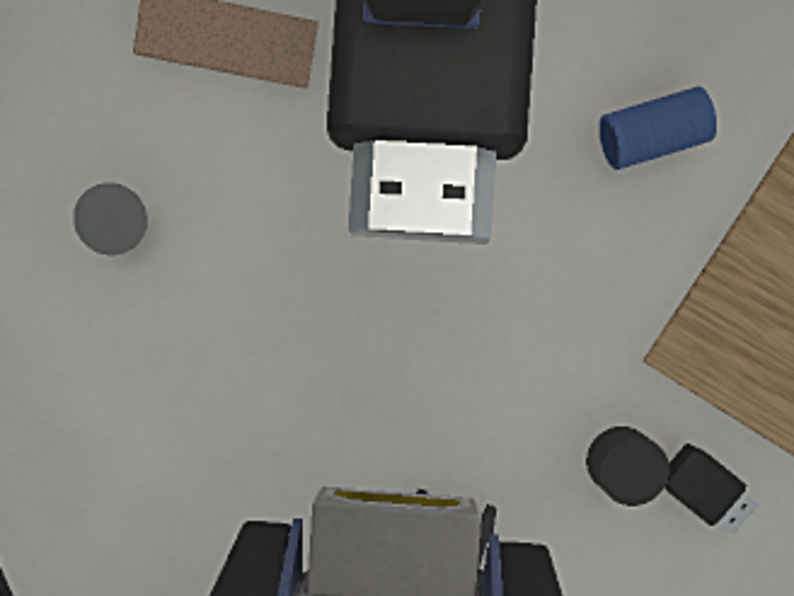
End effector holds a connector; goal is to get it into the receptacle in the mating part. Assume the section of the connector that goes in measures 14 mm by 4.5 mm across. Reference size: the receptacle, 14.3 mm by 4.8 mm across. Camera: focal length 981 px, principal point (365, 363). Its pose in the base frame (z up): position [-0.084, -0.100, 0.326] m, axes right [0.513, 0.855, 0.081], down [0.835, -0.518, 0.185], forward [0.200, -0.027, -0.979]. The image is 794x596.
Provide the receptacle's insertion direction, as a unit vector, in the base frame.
[0.81, -0.58, 0.10]
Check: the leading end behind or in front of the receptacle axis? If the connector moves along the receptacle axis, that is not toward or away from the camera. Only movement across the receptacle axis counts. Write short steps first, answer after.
Leading end at (418, 237), receptacle at (397, 499)
Gap along the axis ≈ 28.5 mm
Pushed straight in, it lands at (397, 522)
Its miss has a component of 22.4 px toward the viewer
Scale that way ≈ 2.13 px/mm
Offset = 22.4 / 2.13 = 10.5 mm
Final answer: In front
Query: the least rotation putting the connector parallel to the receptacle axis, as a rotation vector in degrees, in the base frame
[3, 4, 1]
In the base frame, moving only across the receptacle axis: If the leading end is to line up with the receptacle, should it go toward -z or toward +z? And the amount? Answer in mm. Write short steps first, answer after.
Move to the right ≈ -0.2 mm, along [0.56, 0.81, 0.14]
Move away from the viewer ≈ 10.5 mm, along [0.16, 0.05, -0.99]
z: -0.2 × 0.14 + 10.5 × -0.99 = -10.4 mm
Final answer: 10.4 mm -z
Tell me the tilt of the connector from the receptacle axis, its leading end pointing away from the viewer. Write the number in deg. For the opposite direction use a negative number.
-5
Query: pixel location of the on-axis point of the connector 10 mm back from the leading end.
(426, 136)
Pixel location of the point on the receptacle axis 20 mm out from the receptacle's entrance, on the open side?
(410, 320)
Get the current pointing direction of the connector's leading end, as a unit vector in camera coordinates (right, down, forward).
[-0.07, 1.00, -0.01]
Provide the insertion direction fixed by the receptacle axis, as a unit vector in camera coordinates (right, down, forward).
[-0.07, 0.99, 0.08]
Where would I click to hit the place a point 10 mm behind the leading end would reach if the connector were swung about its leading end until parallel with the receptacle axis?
(426, 134)
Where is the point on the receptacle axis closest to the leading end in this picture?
(416, 242)
